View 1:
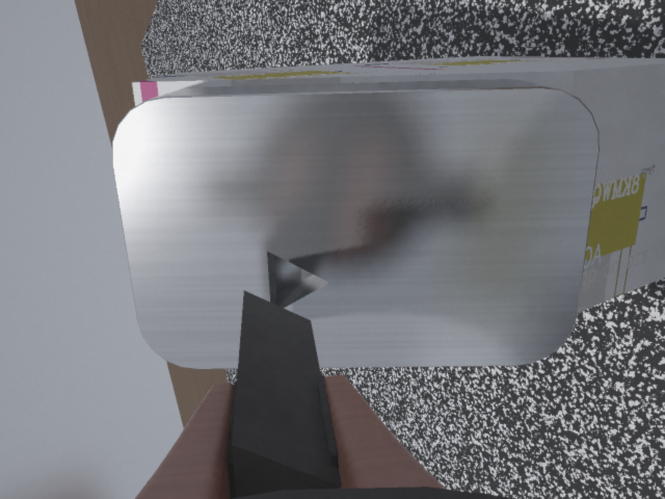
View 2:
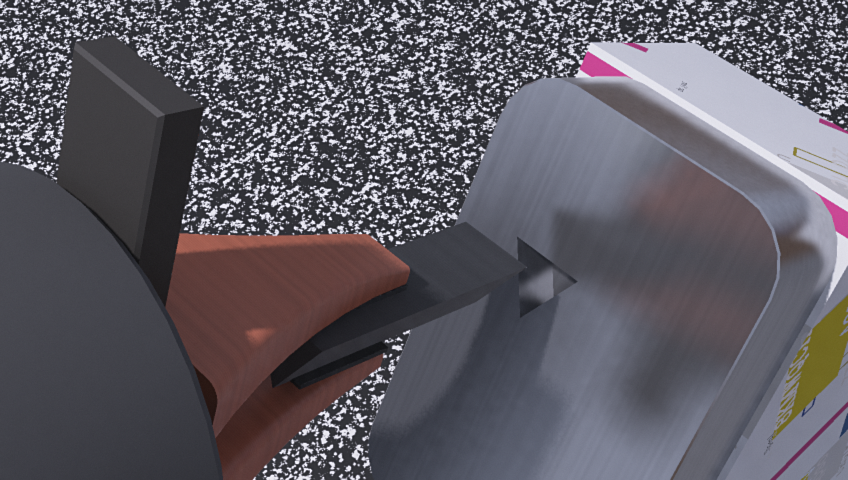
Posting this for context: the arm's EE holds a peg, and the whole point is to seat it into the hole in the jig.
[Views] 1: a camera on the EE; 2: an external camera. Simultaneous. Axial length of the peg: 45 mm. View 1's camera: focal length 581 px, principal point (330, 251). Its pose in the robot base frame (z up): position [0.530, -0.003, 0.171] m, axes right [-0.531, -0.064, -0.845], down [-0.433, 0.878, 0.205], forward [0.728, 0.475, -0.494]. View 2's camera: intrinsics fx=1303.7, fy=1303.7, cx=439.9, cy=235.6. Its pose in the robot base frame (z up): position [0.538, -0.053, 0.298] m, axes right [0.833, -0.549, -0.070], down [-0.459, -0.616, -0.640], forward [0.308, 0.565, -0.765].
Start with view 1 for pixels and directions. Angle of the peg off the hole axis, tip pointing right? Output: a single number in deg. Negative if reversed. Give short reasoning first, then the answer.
Tip at (268, 323)
30 mm back along its center line: (270, 416)
If it were straight, that would be at (241, 423)
The difference has a component of 26.4 px right
At about 7.23 px/mm, that's 26.4 / 7.23 = 3.7 mm
Its rear end leans asin(3.7 / 30) = 7° that way, so its tip points left
So: -7

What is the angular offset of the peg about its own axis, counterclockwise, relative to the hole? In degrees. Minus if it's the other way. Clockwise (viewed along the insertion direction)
0

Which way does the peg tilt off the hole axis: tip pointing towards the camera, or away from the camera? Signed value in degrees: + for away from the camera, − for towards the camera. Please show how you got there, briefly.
Tip at (268, 323)
30 mm back along its center line: (270, 416)
If it were straight, that would be at (241, 423)
The difference has a component of 11.9 px towards the camera
At about 6.02 px/mm, that's 11.9 / 6.02 = 2.0 mm
Its rear end leans asin(2.0 / 30) = 4° that way, so its tip points away from the camera
So: 4

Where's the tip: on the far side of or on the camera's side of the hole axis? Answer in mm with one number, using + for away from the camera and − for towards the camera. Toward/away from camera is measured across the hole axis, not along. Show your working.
View 1: tip at (268, 323), hole at (289, 283)
View 2: tip at (489, 263), hole at (537, 278)
Let g be the gap along the axis, d the offset away from view 1's camera, and s the offset to the right in view 1
s ≈ -2.2 mm
In view 1 it looks 8.1 mm out along the axis: 0.41 g + 0.91 d + 0.02 s = 8.1
In view 2 it looks 7.3 mm out along the axis: 0.6 g + 0.4 d + 0.69 s = 7.3
Solving: g = 12.5 mm, d = 3.3 mm
So: 3.3
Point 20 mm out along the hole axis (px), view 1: (278, 329)
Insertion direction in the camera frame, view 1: [0.02, -0.34, 0.94]
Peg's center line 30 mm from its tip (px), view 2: (360, 314)
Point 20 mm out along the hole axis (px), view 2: (464, 295)
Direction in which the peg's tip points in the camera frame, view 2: [0.66, -0.24, 0.71]
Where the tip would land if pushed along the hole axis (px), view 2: (532, 254)
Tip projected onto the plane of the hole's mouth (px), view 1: (275, 296)

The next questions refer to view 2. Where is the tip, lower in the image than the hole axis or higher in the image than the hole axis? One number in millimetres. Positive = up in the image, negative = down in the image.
4.2

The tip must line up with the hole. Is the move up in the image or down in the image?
Down
